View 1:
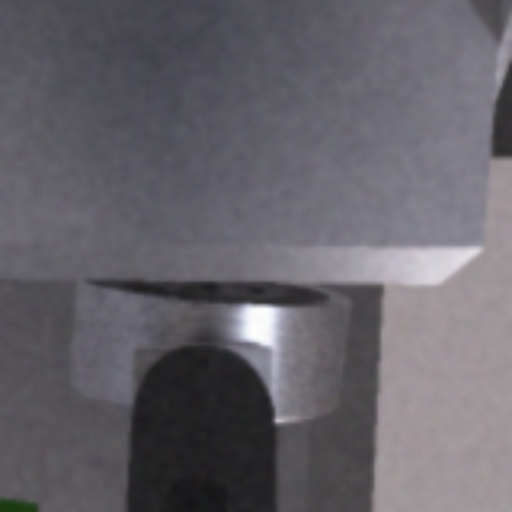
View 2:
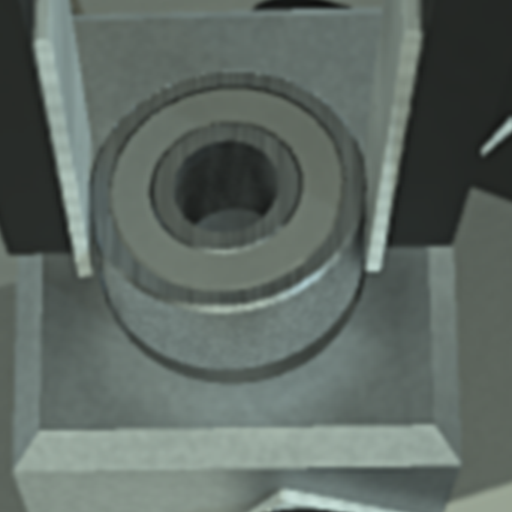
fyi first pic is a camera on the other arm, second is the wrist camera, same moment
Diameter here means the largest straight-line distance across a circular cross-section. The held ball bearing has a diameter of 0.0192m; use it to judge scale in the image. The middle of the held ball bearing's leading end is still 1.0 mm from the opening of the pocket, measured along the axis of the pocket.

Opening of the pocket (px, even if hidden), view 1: (214, 271)
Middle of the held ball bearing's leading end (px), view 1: (213, 286)
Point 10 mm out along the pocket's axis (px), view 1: (210, 416)
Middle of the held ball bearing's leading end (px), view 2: (232, 252)
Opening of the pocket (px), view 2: (232, 259)
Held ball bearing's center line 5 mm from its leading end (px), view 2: (228, 209)
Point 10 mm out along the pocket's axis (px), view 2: (232, 180)
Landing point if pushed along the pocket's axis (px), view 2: (232, 259)
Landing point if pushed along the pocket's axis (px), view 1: (214, 271)
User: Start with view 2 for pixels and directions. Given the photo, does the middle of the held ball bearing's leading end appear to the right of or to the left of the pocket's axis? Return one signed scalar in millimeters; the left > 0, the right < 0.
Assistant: 0
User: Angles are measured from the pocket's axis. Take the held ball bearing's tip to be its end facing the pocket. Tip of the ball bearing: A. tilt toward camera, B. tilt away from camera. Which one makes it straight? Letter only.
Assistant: B
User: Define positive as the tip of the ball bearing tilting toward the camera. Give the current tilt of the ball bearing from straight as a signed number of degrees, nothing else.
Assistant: 4
